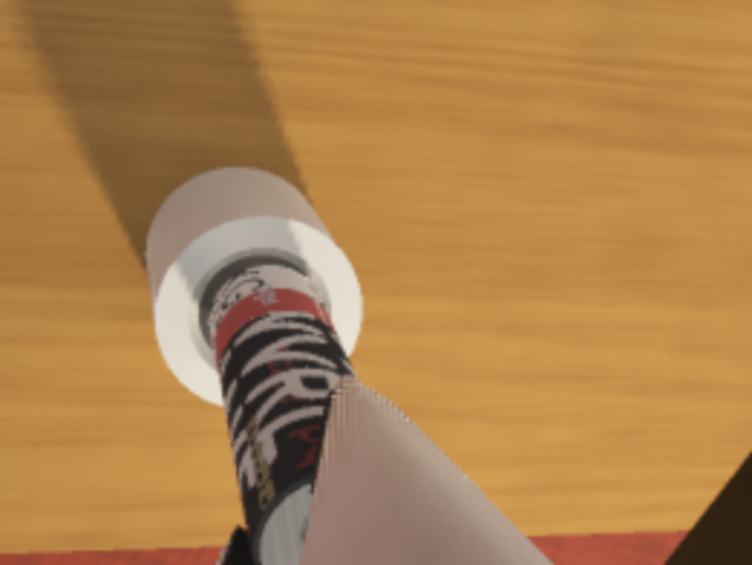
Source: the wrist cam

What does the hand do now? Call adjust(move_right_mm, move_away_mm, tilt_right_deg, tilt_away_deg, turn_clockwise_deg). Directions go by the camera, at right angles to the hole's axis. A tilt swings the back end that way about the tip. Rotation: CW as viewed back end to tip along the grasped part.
adjust(-1.0, -0.3, 2, -2, 0)

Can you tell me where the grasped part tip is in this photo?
(267, 319)

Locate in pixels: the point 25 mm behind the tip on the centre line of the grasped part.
(286, 380)

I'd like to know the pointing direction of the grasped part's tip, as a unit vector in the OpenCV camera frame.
[-0.21, -0.38, 0.90]

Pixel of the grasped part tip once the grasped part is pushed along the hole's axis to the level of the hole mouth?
(266, 316)

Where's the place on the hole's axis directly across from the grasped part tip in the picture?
(261, 319)

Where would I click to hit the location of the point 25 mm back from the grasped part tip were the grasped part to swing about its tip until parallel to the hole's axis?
(290, 374)
